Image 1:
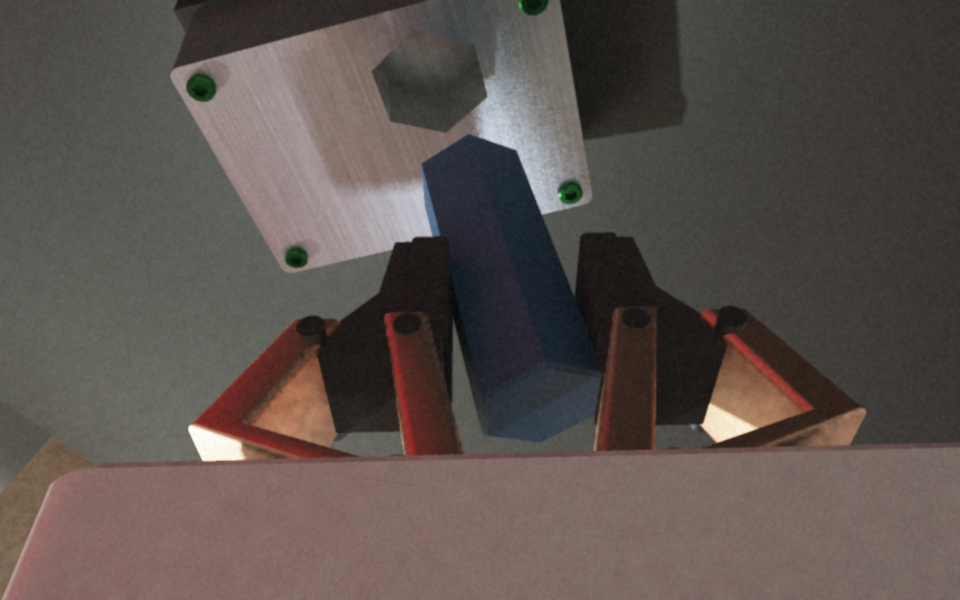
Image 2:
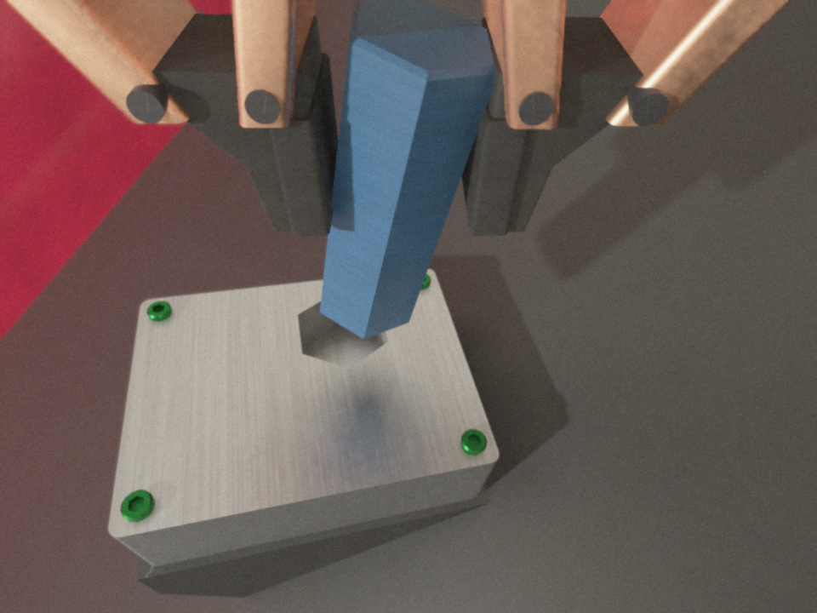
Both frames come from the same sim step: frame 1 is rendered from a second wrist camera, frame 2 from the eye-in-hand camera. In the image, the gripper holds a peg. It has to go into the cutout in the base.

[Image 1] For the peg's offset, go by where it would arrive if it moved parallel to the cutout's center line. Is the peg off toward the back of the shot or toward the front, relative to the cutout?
Toward the back
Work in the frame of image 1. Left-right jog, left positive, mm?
6 mm
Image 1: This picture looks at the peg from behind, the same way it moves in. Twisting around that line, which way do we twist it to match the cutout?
Counterclockwise.
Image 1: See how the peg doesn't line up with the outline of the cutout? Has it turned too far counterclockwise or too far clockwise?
clockwise
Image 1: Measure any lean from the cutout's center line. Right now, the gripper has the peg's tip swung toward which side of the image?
Left
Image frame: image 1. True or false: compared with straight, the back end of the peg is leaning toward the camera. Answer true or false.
false
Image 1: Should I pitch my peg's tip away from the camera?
Yes.
